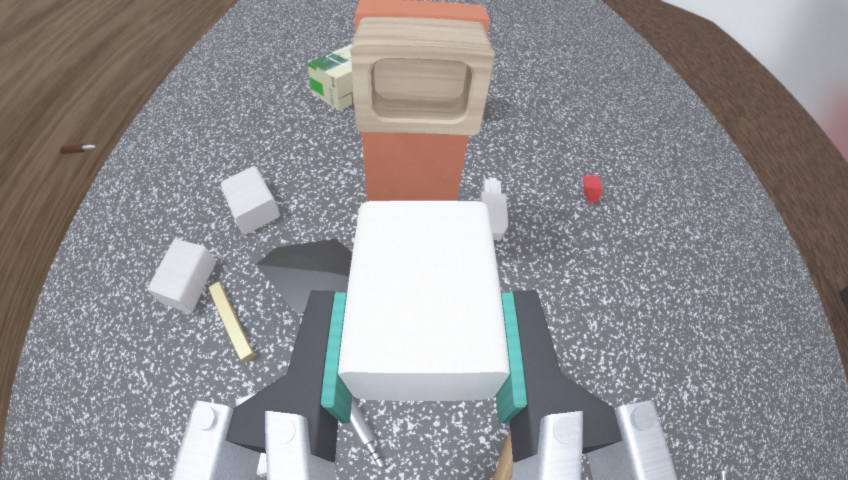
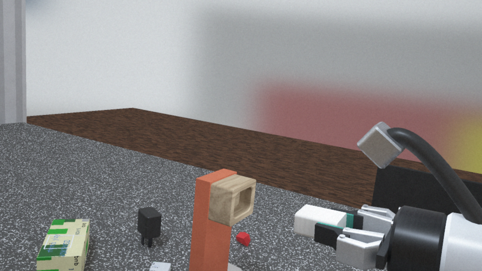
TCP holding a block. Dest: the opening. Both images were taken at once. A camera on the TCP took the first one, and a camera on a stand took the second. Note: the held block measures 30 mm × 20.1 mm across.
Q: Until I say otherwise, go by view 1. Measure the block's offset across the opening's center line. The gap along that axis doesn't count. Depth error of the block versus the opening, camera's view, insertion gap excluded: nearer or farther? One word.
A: nearer
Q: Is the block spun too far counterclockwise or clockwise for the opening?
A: Counterclockwise
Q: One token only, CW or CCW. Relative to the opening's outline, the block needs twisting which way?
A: CW
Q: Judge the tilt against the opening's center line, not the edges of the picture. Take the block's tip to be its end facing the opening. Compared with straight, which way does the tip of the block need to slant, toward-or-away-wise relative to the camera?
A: Toward the camera
